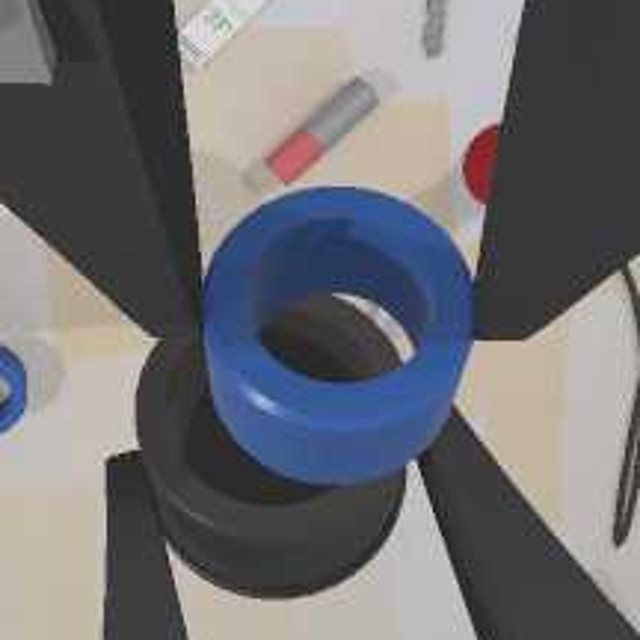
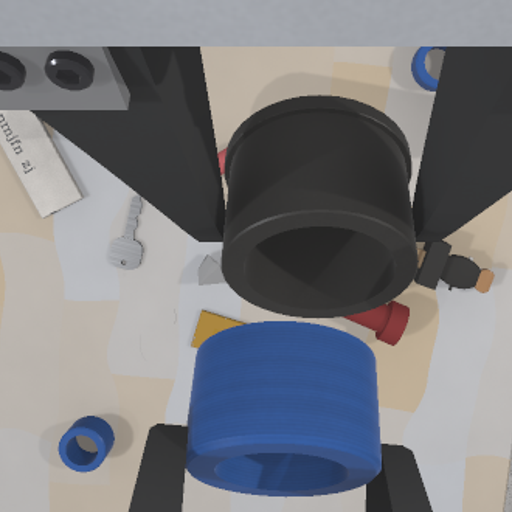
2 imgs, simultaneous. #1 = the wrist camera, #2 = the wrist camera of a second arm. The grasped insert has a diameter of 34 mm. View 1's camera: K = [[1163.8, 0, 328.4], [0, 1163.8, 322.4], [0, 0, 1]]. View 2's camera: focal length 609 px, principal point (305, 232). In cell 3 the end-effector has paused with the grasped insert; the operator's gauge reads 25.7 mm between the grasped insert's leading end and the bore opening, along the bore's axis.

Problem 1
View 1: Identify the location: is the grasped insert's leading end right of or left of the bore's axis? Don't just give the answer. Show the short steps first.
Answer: Leading end at (333, 367), bore at (273, 402)
Gap along the axis ≈ 25.7 mm
Pushed straight in, it lands at (329, 436)
Its miss has a component of 55.3 px right
Scale that way ≈ 6.34 px/mm
Offset = 55.3 / 6.34 = 8.7 mm
So: Right

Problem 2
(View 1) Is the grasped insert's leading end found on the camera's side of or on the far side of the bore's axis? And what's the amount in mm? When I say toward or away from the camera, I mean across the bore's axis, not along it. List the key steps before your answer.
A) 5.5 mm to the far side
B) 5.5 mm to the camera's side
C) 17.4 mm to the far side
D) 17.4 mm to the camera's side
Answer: View 1: leading end at (333, 367), bore at (273, 402)
View 2: leading end at (286, 363), bore at (319, 272)
Let g be the gap along the axis, d the offset away from view 1's camera, and s the offset to the right in view 1
s ≈ 8.7 mm
In view 1 it looks 4.4 mm out along the axis: 0.39 g + 0.92 d - 0.06 s = 4.4
In view 2 it looks 17.3 mm out along the axis: 0.84 g + 0.52 d - 0.16 s = 17.3
Solving: g = 25.7 mm, d = -5.5 mm
So: B

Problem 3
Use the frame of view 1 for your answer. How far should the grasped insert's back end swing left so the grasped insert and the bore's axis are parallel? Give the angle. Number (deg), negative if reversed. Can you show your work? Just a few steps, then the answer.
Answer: Leading end at (333, 367)
20 mm back along its center line: (340, 297)
If it were straight, that would be at (337, 297)
The difference has a component of 2.7 px right
At about 8.21 px/mm, that's 2.7 / 8.21 = 0.3 mm
Its back end leans asin(0.3 / 20) = 1° that way, so its leading end points left
So: 1
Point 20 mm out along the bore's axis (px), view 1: (271, 347)
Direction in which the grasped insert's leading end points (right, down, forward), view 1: [-0.04, 0.45, 0.89]
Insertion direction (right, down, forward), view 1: [-0.02, 0.45, 0.89]
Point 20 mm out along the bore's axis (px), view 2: (320, 354)
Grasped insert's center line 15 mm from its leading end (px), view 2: (283, 443)
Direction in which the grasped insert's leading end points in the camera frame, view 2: [0.02, -0.80, 0.60]
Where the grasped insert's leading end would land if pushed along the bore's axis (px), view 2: (288, 252)
